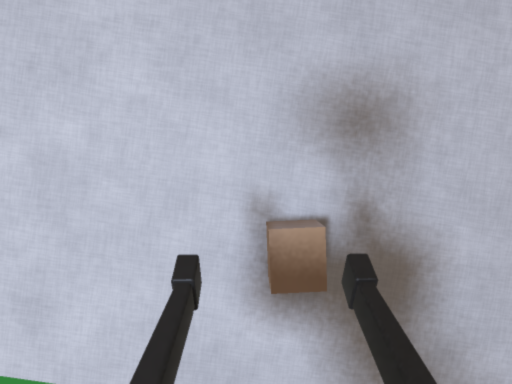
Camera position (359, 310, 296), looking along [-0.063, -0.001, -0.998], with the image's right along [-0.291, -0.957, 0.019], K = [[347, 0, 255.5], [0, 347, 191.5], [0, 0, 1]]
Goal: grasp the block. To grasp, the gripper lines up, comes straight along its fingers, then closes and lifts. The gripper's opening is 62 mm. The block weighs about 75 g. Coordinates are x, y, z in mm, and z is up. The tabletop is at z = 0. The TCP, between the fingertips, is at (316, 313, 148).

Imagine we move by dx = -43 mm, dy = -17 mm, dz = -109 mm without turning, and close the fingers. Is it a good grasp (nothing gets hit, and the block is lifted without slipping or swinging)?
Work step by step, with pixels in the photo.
Open fingertips: (258, 275) and (340, 274)
Their height above the table: 39 mm
Way in: clear.
The fingers overlap it by 6 mm from their tips.
Width at the pads: 42 mm
Once gripped, the pads press on it about 5° from head-on.
Weight: about 75 g
Center of mass: (294, 254)
The pads can hold that.
Answer: Yes

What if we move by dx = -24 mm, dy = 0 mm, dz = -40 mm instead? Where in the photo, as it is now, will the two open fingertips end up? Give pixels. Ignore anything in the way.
(224, 289) and (335, 289)
